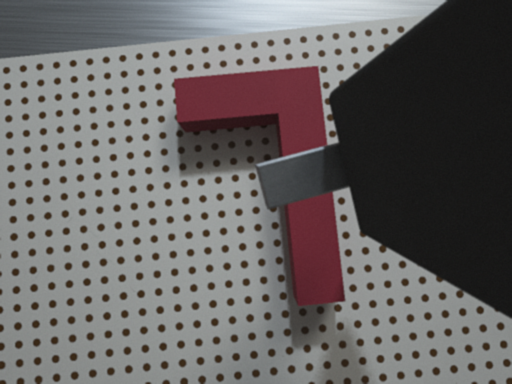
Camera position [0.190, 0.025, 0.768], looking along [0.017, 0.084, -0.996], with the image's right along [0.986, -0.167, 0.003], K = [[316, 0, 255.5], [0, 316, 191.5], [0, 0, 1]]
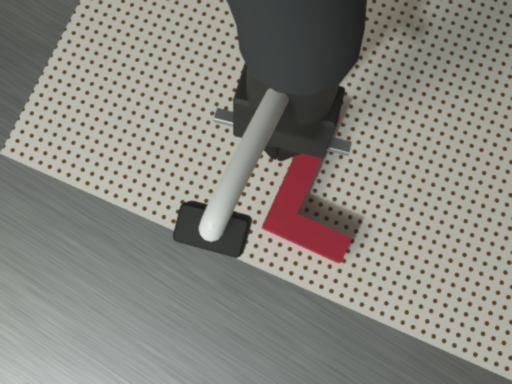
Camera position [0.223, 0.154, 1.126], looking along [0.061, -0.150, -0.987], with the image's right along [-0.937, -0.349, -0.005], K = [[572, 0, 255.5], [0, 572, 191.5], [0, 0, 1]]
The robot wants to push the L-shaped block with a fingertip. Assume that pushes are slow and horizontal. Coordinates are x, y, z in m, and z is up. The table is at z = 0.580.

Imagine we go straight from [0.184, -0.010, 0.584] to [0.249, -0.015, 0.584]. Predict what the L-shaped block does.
It slides, and turns counterclockwise by about 30° (seen from above).
